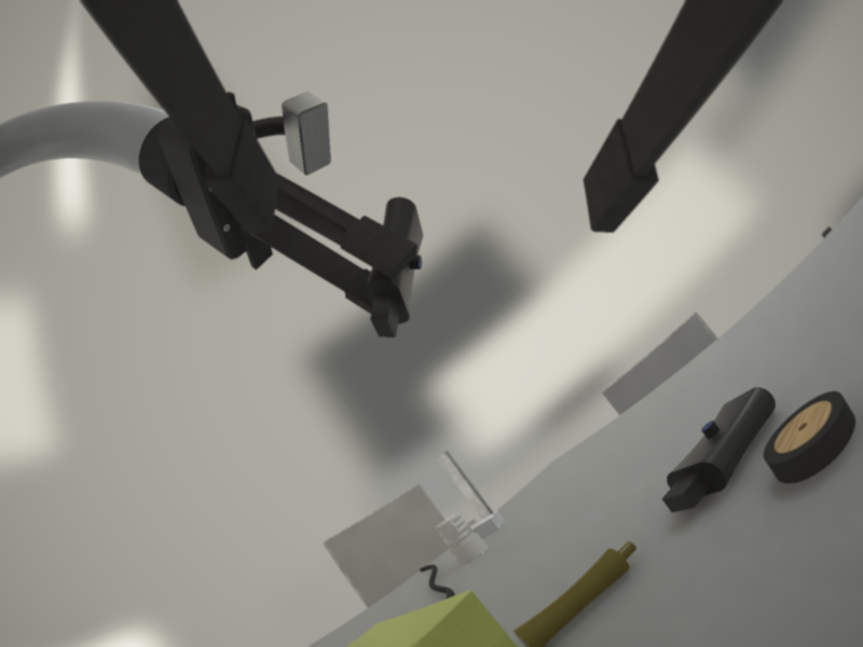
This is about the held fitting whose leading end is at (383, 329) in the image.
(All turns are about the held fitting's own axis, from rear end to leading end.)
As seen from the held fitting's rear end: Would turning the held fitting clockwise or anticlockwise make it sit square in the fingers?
anticlockwise
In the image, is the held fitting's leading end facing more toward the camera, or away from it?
toward
